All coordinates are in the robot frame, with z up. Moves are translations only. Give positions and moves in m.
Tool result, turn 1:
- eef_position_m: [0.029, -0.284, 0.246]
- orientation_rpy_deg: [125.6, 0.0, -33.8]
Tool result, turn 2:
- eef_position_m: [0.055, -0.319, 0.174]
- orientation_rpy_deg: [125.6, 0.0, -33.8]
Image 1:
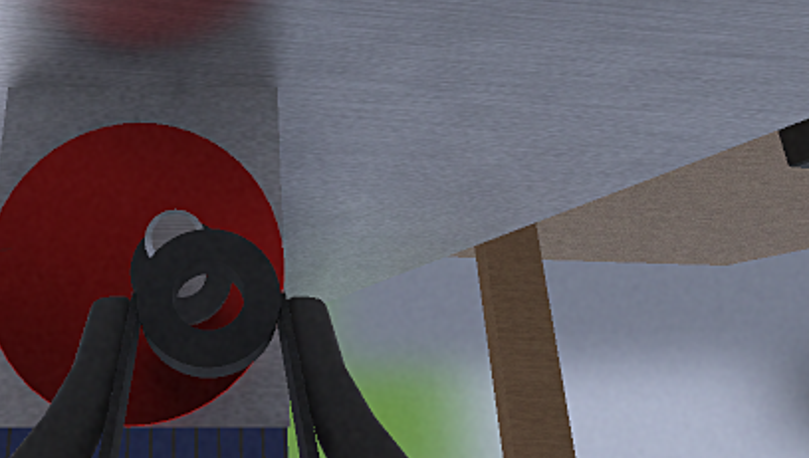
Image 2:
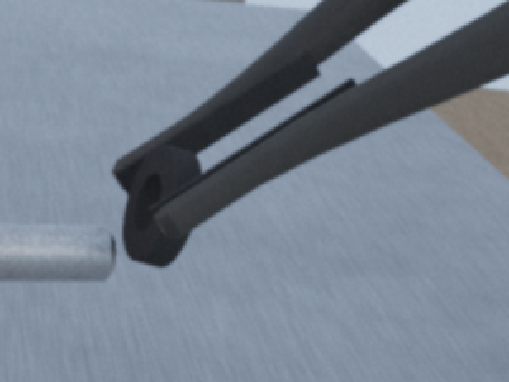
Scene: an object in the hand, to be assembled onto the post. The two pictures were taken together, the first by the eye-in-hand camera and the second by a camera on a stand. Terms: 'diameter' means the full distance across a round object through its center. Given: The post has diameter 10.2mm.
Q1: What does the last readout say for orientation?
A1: [125.6, 0.0, -33.8]
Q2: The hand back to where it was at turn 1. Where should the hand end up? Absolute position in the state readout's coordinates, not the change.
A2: [0.029, -0.284, 0.246]
